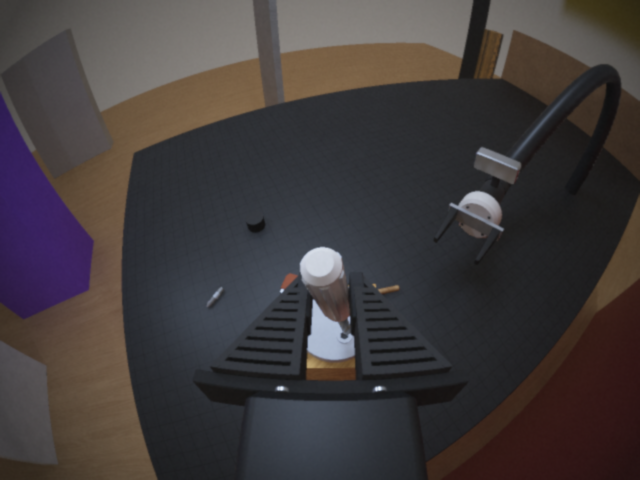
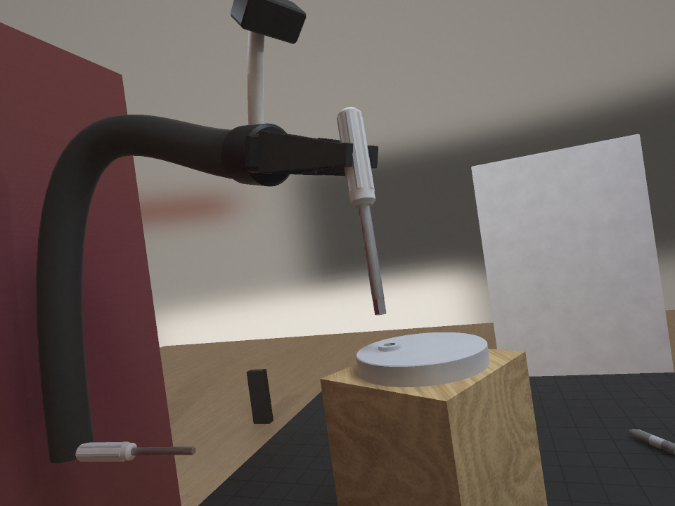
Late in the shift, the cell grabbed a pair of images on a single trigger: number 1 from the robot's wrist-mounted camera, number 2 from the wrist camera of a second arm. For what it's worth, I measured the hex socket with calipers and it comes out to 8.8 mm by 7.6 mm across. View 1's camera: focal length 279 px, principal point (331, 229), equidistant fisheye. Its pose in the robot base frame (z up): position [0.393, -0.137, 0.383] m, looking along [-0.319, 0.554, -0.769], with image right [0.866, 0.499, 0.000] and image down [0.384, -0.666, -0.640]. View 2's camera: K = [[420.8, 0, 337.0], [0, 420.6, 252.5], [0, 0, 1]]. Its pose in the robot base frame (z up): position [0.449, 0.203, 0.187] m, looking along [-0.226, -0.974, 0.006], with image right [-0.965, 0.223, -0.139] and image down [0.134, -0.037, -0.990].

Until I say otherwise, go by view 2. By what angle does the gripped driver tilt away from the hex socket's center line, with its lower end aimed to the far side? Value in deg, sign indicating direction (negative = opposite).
-11
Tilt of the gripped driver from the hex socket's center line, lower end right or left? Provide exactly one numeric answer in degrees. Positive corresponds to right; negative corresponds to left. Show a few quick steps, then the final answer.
Lower end at (380, 314)
50 mm back along its center line: (369, 240)
If it were straight, that would be at (370, 238)
The difference has a component of 1.3 px left
At about 1.51 px/mm, that's 1.3 / 1.51 = 0.9 mm
Its top leans asin(0.9 / 50) = 1° that way, so its lower end points right
Answer: 1
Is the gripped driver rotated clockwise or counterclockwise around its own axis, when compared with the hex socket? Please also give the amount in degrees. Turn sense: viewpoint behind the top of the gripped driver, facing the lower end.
Unclear from this view: probably between 21° clockwise and 8° counterclockwise. I'd look again from closer, or from another side.
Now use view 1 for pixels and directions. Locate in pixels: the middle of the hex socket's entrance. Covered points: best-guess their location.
(344, 335)
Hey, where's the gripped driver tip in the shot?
(347, 331)
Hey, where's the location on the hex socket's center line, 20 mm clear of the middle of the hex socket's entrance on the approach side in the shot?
(345, 328)
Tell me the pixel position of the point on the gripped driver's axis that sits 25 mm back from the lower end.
(344, 325)
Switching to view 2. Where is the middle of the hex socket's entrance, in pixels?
(389, 344)
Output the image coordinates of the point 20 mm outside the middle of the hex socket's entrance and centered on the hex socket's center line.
(385, 314)
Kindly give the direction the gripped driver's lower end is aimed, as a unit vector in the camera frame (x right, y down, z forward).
[0.14, 0.97, -0.20]
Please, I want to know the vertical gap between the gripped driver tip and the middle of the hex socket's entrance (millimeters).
19.9 mm
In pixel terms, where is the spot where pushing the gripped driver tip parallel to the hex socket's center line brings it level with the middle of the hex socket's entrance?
(385, 344)
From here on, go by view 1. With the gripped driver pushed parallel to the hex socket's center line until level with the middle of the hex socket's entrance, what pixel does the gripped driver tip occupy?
(346, 337)
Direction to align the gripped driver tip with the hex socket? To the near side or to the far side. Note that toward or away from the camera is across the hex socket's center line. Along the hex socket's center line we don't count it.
Far side
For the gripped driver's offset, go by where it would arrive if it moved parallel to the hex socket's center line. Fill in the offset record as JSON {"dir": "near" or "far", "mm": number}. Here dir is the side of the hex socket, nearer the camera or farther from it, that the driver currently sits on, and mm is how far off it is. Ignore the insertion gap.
{"dir": "near", "mm": 2.1}
